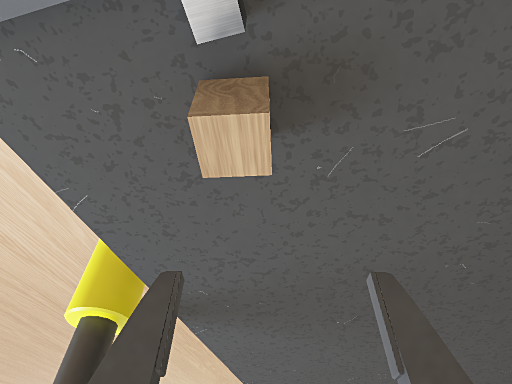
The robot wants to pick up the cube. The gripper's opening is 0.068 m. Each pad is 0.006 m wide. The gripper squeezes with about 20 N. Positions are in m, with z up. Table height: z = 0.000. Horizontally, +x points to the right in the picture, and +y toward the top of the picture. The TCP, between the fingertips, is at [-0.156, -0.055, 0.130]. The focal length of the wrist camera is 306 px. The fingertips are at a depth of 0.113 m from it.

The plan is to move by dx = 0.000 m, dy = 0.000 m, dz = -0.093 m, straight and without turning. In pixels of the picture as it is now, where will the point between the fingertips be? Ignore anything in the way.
[270, 132]

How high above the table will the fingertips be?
0.037 m

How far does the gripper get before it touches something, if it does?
About 0.088 m
